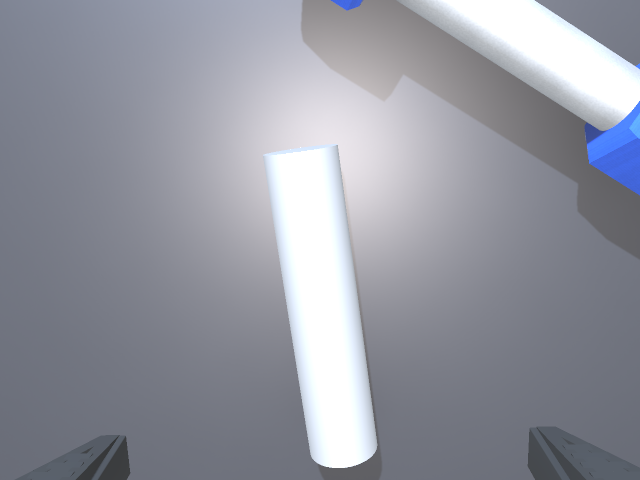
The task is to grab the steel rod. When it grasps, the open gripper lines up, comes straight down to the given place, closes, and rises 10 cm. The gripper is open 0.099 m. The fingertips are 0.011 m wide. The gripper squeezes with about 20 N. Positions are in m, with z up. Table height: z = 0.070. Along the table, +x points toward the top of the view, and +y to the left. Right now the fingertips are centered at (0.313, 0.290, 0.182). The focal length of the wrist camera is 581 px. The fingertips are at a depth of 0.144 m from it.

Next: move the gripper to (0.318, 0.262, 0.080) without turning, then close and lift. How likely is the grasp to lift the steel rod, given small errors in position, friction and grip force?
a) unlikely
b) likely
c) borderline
b

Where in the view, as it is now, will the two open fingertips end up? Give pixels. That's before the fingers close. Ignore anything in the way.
(278, 304) and (517, 298)

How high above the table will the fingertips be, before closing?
0.010 m
